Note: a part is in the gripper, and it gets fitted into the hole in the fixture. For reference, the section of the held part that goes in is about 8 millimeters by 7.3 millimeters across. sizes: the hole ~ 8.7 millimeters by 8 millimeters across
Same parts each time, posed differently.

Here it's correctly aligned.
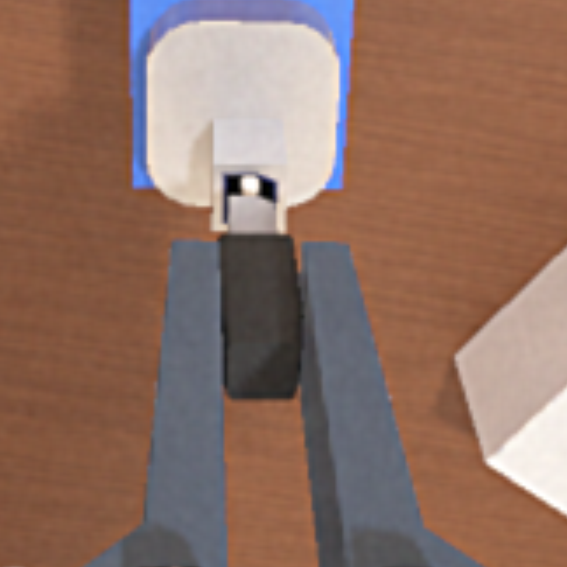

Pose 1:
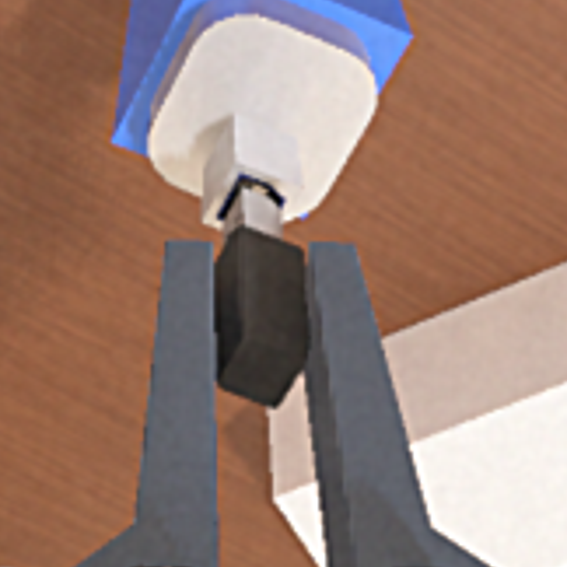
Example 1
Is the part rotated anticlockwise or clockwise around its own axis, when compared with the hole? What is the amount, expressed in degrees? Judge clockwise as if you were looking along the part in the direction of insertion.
0.0 degrees

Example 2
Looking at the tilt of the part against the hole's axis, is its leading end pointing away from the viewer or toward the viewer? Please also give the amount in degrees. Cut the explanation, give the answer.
Away, 0.4 degrees
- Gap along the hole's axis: 2.2 mm

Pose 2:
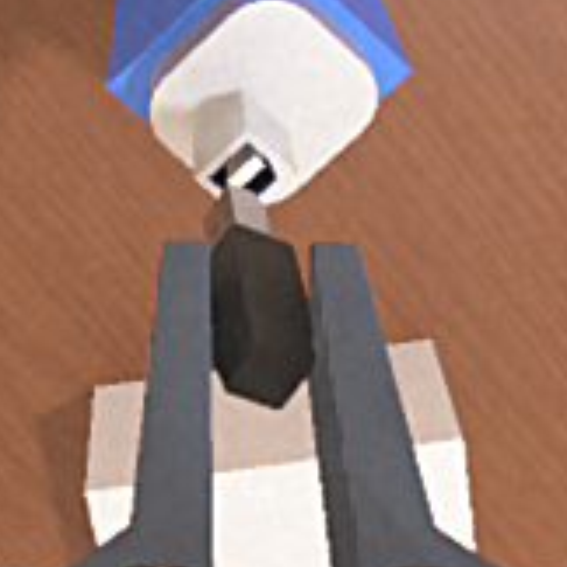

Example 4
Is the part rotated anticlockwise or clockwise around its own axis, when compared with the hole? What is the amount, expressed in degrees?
Anticlockwise, 14.5 degrees

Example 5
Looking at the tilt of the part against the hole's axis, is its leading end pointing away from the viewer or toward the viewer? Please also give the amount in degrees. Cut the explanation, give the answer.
Toward, 6.5 degrees
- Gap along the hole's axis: 12.5 mm

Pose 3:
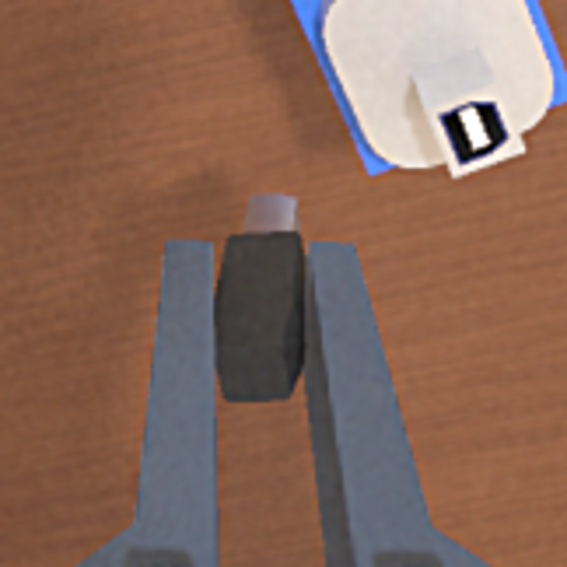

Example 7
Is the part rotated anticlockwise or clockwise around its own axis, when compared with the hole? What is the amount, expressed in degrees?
Clockwise, 13.9 degrees

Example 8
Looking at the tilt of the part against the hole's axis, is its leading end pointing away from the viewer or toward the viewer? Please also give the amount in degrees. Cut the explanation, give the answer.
Toward, 4.4 degrees
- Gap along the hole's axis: 2.1 mm

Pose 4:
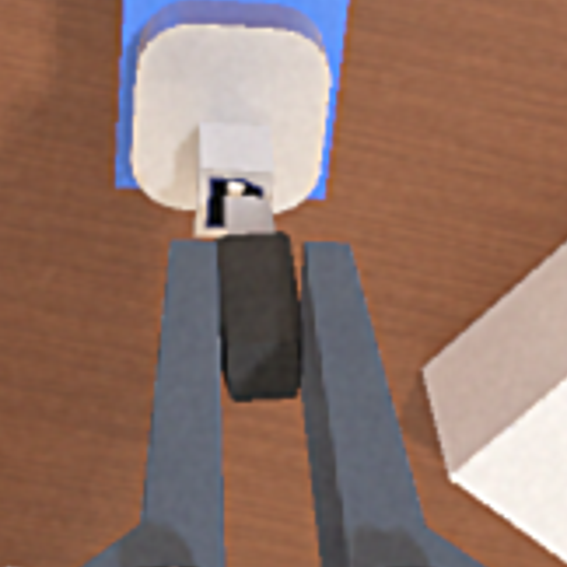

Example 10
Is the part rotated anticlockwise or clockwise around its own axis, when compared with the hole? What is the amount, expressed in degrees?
Anticlockwise, 7.5 degrees

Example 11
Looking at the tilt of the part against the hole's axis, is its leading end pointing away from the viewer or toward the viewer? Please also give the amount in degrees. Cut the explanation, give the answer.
Toward, 0.1 degrees
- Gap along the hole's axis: 4.2 mm

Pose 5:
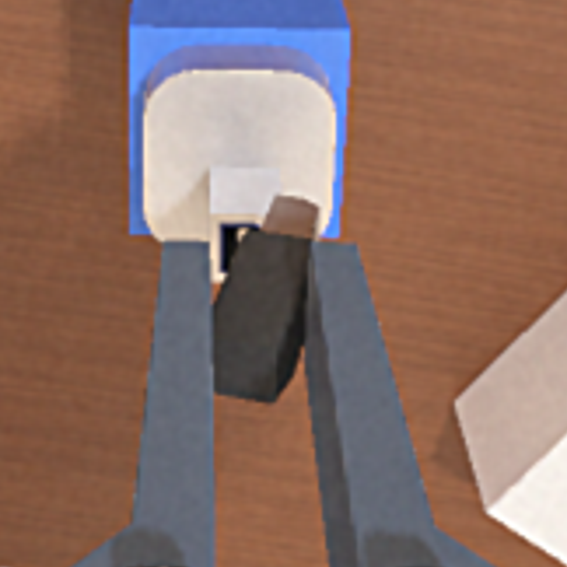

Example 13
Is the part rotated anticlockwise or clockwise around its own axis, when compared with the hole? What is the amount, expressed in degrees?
Anticlockwise, 2.9 degrees

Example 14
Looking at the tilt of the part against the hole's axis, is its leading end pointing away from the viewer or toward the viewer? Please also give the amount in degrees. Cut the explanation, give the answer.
Toward, 1.2 degrees
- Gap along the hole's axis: 3.6 mm

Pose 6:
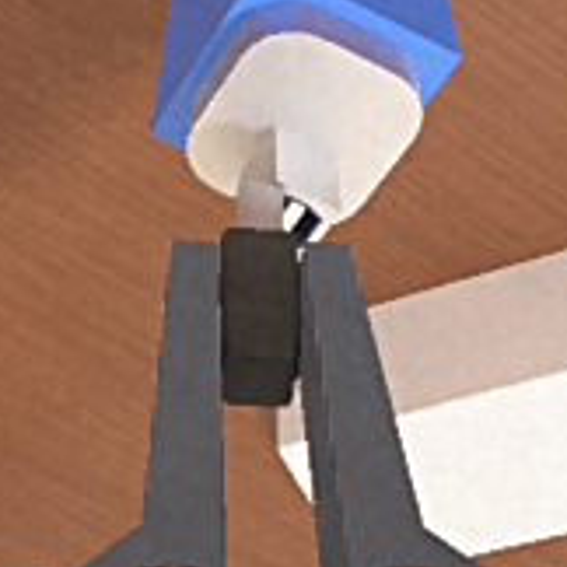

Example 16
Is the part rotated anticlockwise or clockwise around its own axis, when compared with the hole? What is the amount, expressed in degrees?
Anticlockwise, 27.3 degrees

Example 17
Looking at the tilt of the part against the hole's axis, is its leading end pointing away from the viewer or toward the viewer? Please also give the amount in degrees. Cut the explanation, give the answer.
Toward, 0.2 degrees
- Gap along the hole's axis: 1.1 mm
